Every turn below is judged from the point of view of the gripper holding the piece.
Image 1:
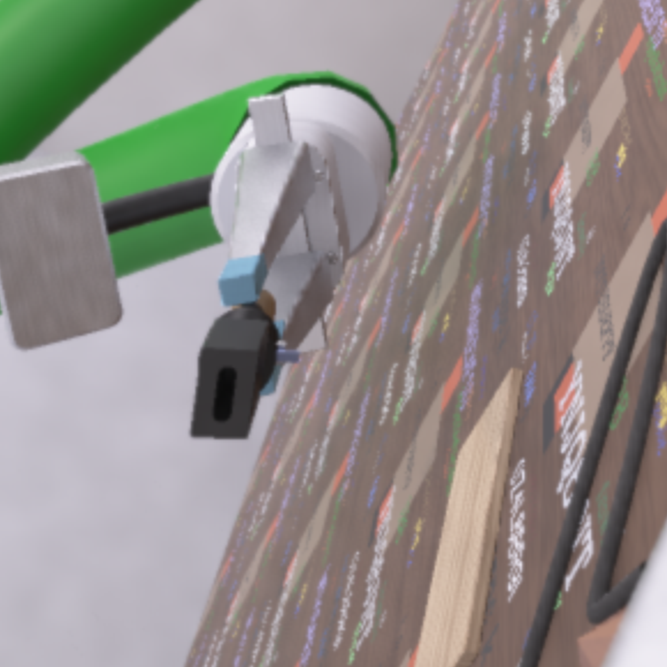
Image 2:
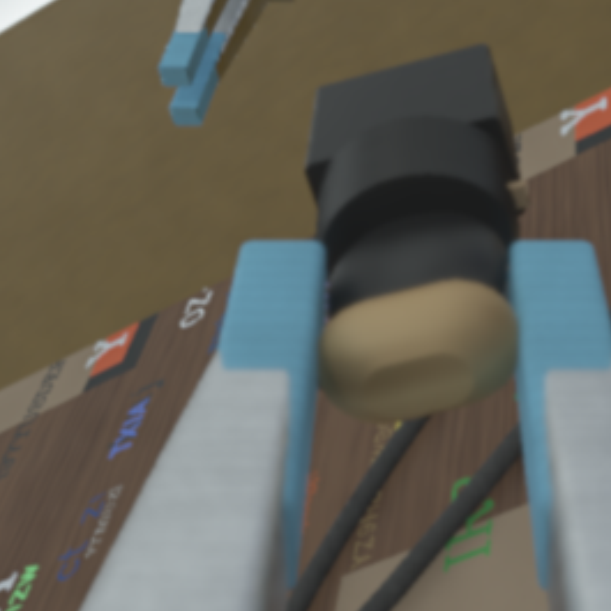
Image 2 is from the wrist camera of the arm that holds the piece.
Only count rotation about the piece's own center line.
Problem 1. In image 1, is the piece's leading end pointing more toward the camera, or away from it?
toward
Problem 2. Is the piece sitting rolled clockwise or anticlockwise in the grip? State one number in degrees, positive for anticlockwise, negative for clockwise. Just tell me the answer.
16
